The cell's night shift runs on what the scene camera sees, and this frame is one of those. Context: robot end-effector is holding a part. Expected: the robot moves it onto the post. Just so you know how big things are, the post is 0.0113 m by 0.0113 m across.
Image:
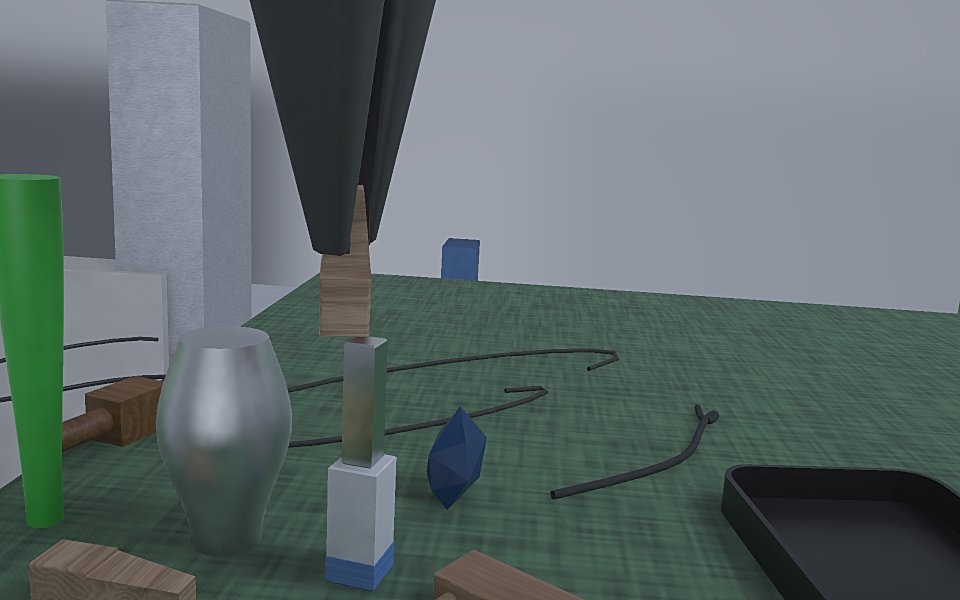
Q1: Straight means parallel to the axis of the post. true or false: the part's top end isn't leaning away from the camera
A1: true
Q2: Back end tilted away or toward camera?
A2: toward
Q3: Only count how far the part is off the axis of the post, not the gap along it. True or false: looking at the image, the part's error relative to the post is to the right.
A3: False
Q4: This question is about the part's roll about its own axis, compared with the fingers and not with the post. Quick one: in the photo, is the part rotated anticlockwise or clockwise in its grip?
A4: It's rotated anticlockwise in its grip.
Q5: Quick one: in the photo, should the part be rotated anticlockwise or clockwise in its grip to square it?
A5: It should be rotated clockwise in its grip.
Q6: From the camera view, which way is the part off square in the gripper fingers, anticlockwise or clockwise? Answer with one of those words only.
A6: anticlockwise
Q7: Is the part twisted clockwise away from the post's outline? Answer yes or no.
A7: No
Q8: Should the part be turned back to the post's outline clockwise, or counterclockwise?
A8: clockwise
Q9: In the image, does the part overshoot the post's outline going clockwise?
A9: No.
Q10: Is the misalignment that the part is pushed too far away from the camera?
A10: Yes
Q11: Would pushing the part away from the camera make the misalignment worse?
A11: Yes
